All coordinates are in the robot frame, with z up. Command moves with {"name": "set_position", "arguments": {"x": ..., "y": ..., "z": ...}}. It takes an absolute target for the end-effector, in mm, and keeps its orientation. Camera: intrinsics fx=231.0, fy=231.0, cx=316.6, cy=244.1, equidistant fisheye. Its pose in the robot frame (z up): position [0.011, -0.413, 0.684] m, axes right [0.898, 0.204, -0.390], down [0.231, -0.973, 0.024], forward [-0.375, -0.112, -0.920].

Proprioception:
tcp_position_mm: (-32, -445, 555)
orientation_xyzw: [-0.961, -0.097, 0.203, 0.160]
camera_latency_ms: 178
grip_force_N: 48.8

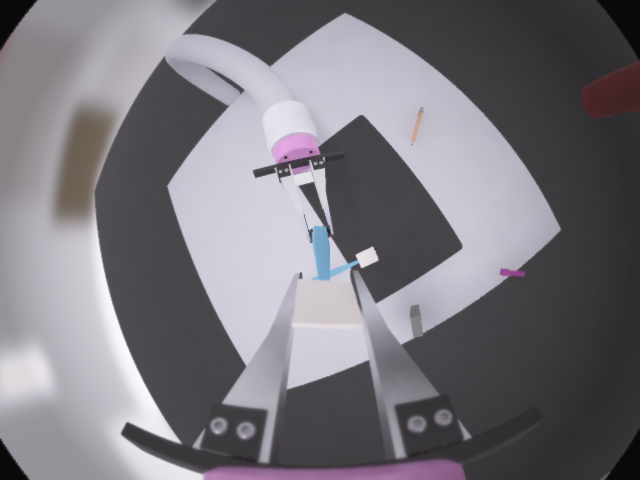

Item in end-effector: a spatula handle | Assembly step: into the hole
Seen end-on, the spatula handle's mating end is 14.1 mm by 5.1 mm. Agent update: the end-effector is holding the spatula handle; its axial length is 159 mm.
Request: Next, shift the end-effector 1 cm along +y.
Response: {"name": "set_position", "arguments": {"x": -32, "y": -435, "z": 555}}
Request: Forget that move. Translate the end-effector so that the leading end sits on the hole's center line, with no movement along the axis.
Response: {"name": "set_position", "arguments": {"x": -28, "y": -448, "z": 553}}
